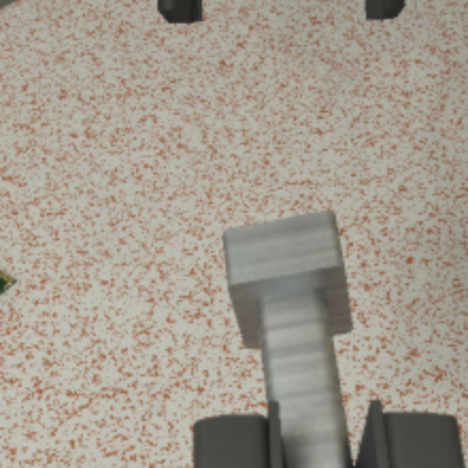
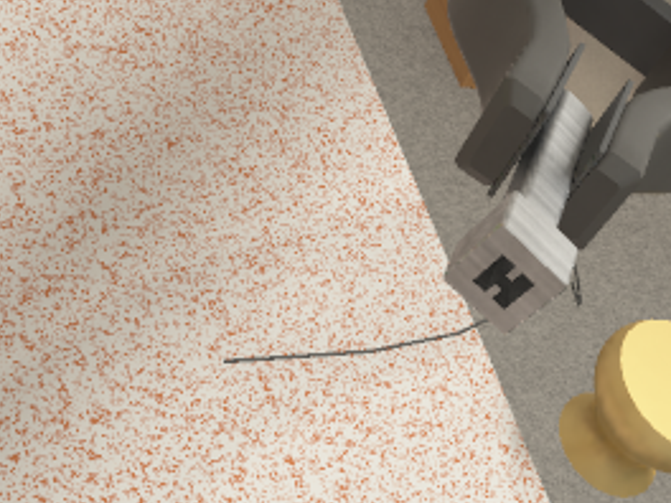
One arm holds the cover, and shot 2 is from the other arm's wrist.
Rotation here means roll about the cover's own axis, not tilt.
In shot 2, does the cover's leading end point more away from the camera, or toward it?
Toward

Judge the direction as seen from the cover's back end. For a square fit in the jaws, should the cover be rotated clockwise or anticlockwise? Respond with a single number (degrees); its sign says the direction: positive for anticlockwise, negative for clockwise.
-11
